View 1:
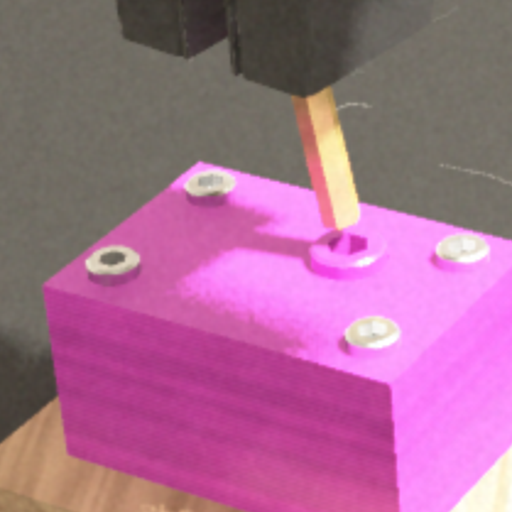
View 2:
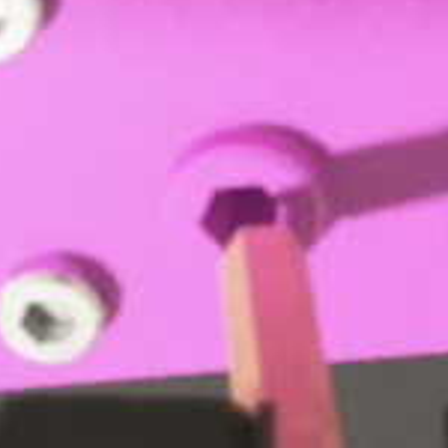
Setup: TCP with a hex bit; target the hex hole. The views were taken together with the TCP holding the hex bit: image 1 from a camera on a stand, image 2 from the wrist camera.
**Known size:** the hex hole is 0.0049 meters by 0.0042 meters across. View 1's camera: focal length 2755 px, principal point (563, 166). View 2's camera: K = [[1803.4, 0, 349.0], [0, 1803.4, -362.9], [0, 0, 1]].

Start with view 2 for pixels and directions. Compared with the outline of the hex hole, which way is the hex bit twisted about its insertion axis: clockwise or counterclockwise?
It's twisted clockwise.
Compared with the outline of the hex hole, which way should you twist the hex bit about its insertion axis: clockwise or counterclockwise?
Twist it counterclockwise.
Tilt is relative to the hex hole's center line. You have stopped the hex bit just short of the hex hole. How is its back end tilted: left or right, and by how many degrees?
Right, 9°
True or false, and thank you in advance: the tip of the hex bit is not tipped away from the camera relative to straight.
False
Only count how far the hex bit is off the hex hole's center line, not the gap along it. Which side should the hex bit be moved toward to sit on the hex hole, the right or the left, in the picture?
left
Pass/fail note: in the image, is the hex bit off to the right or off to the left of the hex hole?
Off to the right
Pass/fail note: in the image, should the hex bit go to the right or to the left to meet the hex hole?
To the left
